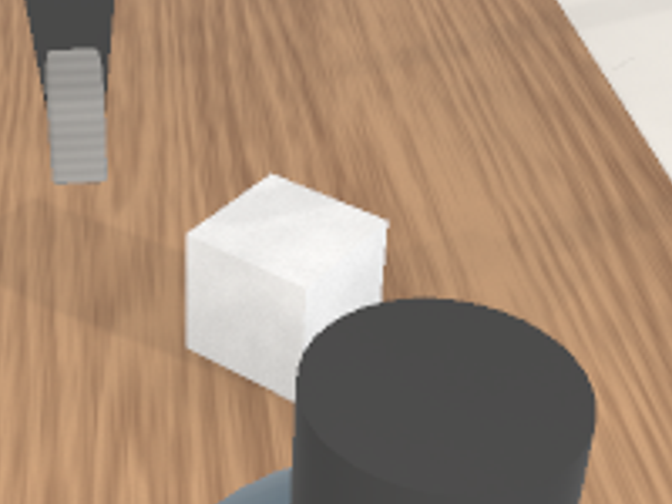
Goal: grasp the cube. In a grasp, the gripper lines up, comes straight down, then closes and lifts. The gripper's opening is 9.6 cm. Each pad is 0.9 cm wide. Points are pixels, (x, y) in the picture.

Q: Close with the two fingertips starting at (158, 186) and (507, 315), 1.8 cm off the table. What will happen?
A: It's held firmly, and lifts cleanly.
